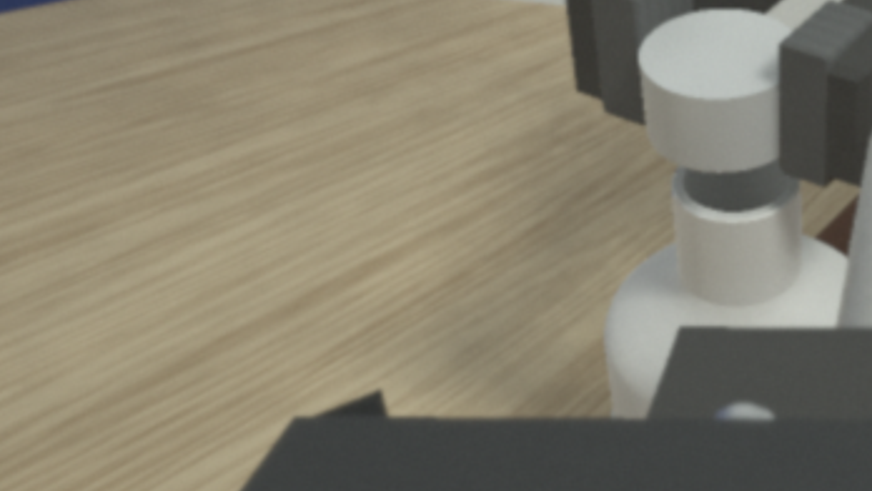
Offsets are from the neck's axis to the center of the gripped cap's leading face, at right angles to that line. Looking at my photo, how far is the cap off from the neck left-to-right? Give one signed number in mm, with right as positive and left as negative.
-1.3 mm
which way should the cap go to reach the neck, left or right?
right
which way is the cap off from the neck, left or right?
left
